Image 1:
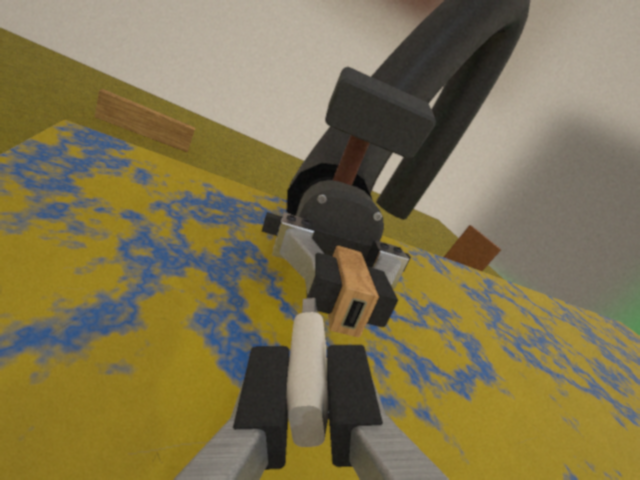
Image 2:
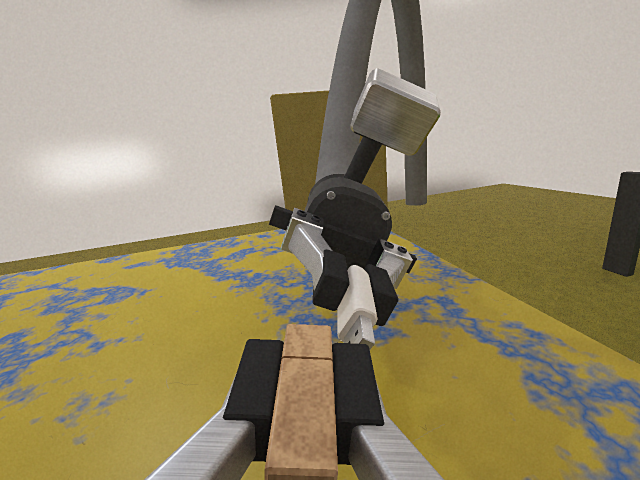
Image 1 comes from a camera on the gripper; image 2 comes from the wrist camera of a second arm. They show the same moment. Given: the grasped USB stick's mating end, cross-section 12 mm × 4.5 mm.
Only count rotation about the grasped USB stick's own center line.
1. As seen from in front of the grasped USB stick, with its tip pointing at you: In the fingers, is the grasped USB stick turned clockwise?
yes

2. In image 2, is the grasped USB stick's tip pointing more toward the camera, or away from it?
toward
